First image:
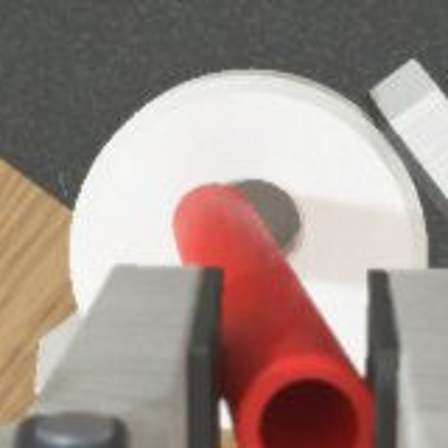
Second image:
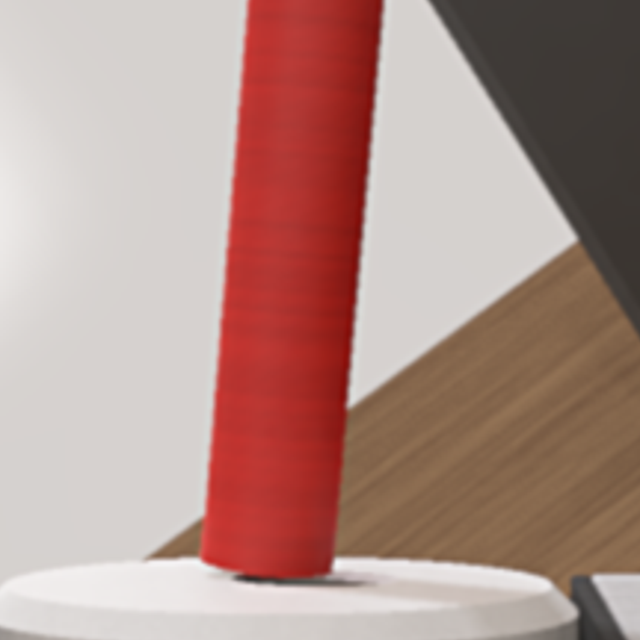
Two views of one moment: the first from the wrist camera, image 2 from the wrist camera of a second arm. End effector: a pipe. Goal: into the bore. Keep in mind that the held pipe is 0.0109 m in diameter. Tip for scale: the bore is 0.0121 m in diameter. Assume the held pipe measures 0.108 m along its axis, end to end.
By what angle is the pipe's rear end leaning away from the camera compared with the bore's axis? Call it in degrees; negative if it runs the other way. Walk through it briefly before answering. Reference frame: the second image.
If it were straight, the pipe would be seen about 85° from end-on
It's seen about 81° from end-on
Its rear end leans 85 - 81 = 4° towards the camera, so its leading end points away from the camera
Final answer: -4
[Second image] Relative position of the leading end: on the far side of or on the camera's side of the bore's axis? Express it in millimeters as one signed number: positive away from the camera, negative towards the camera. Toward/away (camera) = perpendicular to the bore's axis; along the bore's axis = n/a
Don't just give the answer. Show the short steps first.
Leading end at (266, 565), bore at (315, 578)
Gap along the axis ≈ 0.8 mm
Pushed straight in, it lands at (266, 574)
Its miss has a component of 4.1 px away from the camera
Scale that way ≈ 1.23 px/mm
Offset = 4.1 / 1.23 = 3.3 mm
Final answer: +3.3
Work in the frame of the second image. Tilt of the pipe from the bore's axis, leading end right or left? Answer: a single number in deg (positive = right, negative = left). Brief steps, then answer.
Leading end at (266, 565)
30 mm back along its center line: (298, 197)
If it were straight, that would be at (266, 197)
The difference has a component of 32.4 px right
At about 12.44 px/mm, that's 32.4 / 12.44 = 2.6 mm
Its rear end leans asin(2.6 / 30) = 5° that way, so its leading end points left
Final answer: -5
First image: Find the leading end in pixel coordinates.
(213, 224)
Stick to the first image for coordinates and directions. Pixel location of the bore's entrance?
(253, 225)
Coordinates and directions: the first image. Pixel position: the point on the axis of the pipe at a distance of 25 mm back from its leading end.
(227, 254)
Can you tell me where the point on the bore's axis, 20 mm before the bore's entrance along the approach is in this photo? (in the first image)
(249, 249)
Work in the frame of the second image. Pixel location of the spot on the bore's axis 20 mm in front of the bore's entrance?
(315, 329)
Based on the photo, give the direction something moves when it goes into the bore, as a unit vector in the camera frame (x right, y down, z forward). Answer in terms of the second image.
[0.00, 1.00, 0.05]
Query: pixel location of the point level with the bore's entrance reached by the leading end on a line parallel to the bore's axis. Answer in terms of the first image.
(214, 223)
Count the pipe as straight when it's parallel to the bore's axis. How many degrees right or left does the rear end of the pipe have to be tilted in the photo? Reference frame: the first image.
6° left.
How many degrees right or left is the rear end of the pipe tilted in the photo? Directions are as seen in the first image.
6° right.
